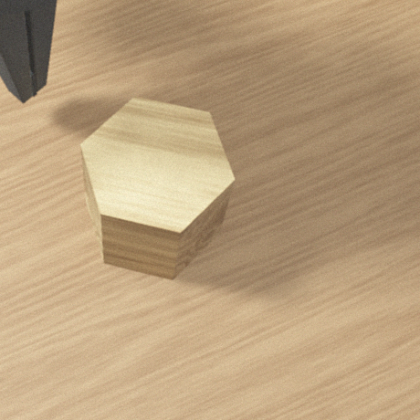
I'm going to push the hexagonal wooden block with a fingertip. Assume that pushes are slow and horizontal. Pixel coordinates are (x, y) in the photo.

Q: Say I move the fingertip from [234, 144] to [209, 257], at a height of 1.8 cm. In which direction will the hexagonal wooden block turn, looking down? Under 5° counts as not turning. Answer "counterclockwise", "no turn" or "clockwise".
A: clockwise

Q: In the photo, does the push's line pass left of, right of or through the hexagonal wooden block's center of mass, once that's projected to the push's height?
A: Right of it

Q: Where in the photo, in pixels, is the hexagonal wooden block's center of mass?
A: [154, 191]

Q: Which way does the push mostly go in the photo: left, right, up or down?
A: down
